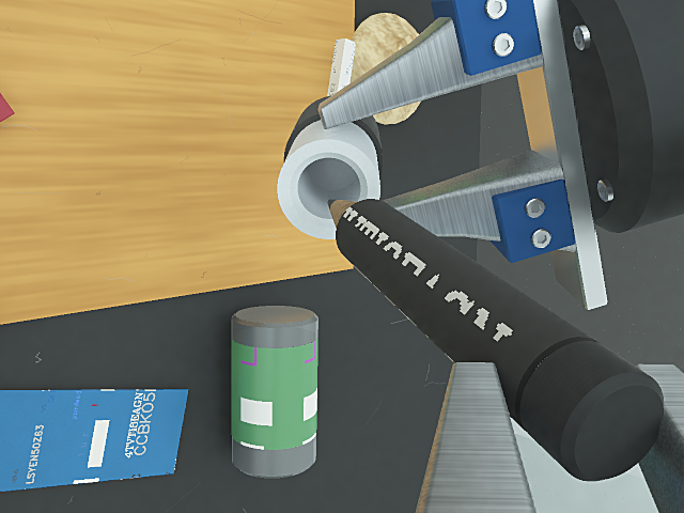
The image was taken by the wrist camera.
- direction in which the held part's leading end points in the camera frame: [-0.35, -0.34, 0.88]
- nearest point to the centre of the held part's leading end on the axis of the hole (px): (328, 191)
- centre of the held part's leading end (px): (330, 202)
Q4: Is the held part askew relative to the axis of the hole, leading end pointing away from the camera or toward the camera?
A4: away
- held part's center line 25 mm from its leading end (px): (372, 236)
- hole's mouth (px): (328, 190)
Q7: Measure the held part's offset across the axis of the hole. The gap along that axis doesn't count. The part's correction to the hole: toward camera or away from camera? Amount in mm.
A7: Toward camera, 2 mm.
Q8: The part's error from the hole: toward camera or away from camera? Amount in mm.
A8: Away from camera, 2 mm.
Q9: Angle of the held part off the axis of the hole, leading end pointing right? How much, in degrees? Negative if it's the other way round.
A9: -21
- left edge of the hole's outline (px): (297, 186)
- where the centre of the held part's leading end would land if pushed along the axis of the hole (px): (330, 201)
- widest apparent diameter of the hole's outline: 64 px
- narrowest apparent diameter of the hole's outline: 61 px
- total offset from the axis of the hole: 3 mm
